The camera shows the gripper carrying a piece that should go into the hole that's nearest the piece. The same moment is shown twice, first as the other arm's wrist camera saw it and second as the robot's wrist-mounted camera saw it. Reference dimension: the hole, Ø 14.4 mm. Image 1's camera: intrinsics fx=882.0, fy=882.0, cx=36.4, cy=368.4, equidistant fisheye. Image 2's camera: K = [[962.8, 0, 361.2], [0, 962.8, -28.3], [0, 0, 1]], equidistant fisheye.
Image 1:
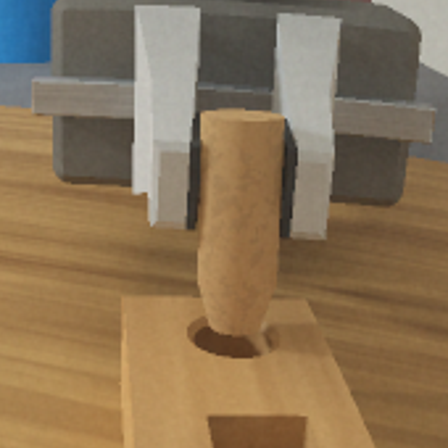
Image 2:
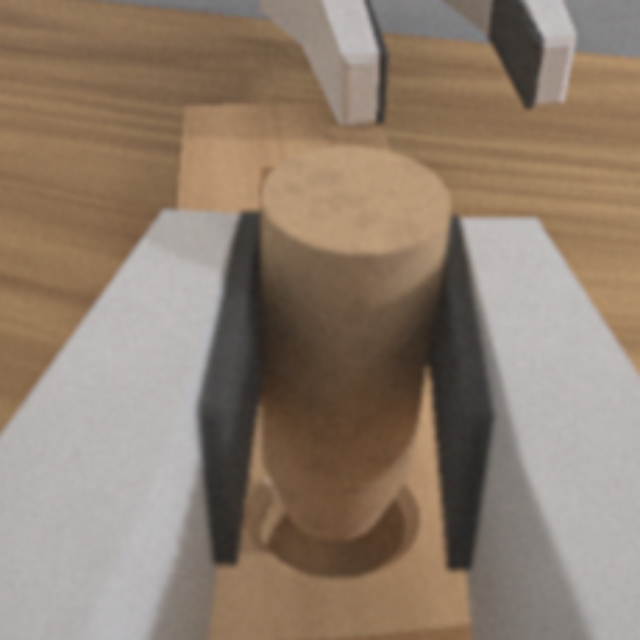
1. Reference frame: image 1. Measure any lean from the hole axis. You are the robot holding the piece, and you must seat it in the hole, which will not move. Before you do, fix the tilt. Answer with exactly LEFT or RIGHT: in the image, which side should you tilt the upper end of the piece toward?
RIGHT

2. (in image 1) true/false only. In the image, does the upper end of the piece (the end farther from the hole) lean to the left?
true

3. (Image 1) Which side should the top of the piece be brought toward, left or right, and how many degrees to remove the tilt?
Right, 2°

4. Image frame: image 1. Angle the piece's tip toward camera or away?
away
